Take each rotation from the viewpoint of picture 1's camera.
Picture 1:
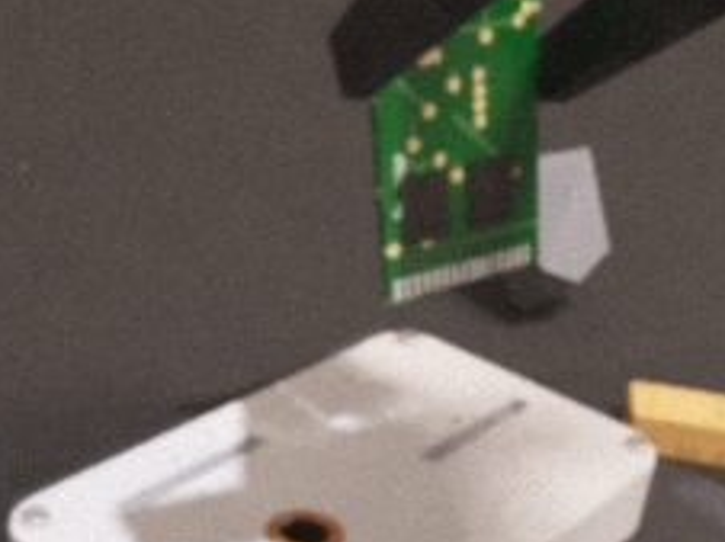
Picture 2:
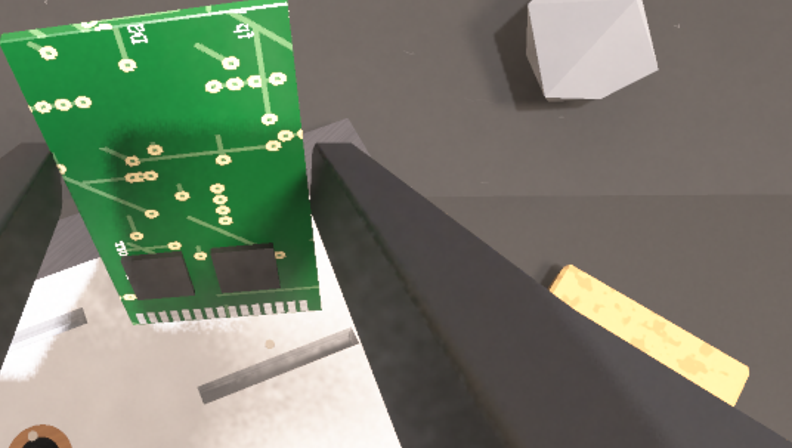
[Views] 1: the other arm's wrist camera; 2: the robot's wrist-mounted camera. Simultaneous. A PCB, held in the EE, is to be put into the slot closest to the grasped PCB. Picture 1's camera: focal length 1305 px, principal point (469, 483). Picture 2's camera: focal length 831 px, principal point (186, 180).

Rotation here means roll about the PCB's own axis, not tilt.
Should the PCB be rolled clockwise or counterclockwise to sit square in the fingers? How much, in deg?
0.8° counterclockwise

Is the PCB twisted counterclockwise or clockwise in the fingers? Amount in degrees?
0.8° clockwise
